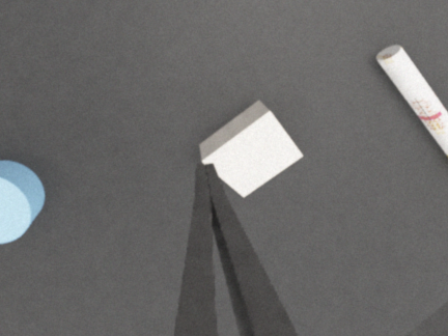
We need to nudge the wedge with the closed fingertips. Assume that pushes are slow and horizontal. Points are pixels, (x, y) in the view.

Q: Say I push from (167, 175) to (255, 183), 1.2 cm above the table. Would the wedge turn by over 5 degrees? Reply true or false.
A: true
